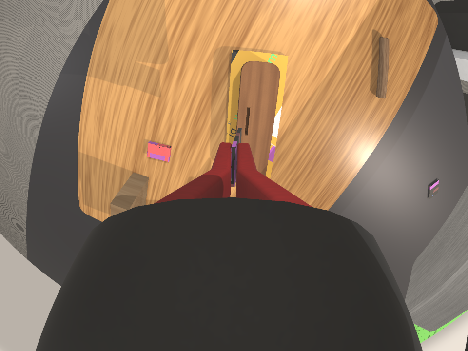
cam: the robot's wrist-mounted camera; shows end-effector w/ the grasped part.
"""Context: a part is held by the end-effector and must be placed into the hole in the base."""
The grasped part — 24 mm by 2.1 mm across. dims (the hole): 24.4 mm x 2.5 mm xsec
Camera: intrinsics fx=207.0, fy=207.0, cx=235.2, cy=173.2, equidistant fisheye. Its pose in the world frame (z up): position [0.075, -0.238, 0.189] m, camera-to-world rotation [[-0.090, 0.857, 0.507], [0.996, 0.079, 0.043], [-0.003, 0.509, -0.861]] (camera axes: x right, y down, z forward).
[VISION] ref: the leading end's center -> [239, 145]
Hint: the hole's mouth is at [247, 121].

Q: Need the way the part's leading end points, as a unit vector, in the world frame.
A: [0.00, 0.12, -0.99]
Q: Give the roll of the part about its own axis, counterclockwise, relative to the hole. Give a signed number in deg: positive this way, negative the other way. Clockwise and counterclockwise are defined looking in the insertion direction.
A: 3
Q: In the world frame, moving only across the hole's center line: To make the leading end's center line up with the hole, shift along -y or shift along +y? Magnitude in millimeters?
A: +y, 6.7 mm
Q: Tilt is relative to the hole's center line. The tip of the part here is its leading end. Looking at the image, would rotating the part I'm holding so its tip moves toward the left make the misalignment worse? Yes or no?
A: No
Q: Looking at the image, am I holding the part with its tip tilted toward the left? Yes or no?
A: No
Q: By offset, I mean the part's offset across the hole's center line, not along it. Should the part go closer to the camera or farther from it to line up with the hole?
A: Closer
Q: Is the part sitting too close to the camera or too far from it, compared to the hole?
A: Too far
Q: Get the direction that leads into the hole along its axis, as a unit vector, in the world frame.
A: [0.00, 0.00, -1.00]
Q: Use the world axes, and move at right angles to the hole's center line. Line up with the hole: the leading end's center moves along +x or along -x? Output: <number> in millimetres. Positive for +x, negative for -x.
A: -4.8
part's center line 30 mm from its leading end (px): [233, 166]
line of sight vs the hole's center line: 16°
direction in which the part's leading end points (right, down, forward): [0.12, -0.50, 0.86]
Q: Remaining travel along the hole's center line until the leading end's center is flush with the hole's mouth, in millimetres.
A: Unclear at this size: roughly 34 to 52 mm. A closer look would settle it.
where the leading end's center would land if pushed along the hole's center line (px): [238, 126]
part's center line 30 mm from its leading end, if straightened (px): [240, 167]
